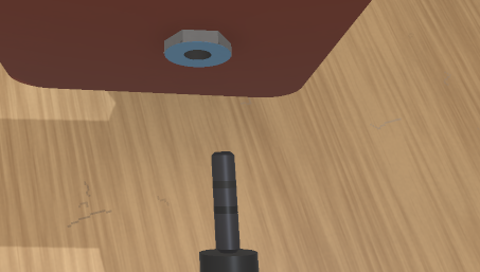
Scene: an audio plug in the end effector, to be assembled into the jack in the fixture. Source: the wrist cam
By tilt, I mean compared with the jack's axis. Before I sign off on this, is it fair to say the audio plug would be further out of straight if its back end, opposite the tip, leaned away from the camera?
Yes
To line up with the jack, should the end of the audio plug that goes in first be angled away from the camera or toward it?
away
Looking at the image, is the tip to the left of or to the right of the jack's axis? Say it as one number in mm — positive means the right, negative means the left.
4
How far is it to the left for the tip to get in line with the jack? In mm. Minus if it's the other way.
4
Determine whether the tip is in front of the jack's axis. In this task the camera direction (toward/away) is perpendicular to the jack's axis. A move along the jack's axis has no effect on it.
No
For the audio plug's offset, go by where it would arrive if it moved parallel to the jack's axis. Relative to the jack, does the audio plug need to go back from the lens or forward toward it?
Forward toward the lens, 6 mm.
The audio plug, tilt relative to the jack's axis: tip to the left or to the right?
Left
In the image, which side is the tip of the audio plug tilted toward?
Left
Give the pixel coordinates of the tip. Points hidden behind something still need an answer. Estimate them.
(222, 151)
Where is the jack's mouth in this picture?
(197, 54)
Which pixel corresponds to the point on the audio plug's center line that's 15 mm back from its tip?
(228, 259)
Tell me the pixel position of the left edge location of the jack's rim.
(183, 54)
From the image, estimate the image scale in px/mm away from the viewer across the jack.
2.5
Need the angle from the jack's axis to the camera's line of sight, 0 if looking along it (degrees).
68 degrees
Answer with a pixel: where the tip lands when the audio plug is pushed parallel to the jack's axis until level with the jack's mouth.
(221, 68)
